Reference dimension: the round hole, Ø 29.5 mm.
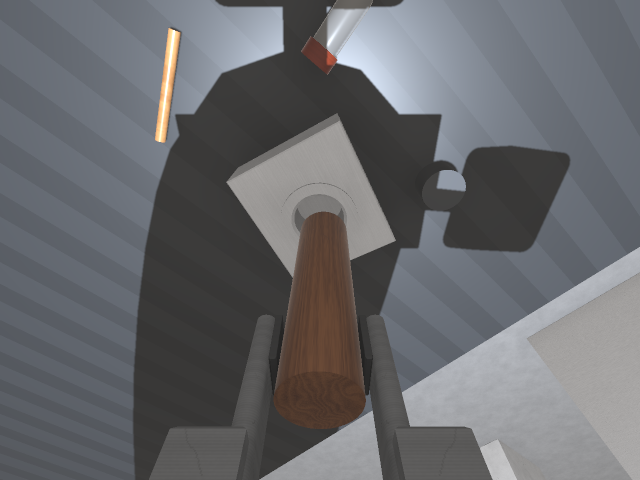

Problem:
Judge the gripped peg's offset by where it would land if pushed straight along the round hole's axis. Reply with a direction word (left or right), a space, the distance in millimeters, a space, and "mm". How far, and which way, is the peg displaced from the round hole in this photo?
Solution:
right 2.5 mm
